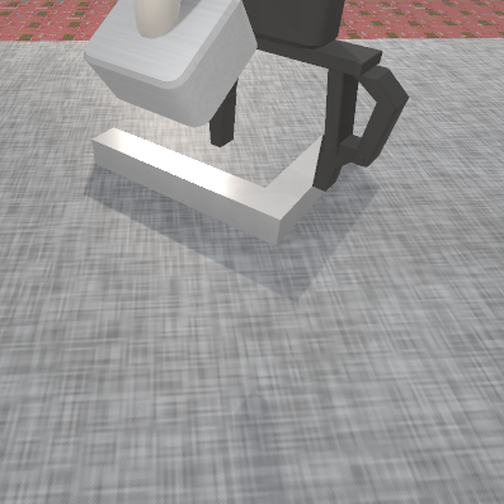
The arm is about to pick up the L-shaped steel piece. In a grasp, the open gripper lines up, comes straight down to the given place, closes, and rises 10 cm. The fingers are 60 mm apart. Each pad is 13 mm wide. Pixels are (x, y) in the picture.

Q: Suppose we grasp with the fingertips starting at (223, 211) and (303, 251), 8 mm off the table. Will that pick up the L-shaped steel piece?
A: No.
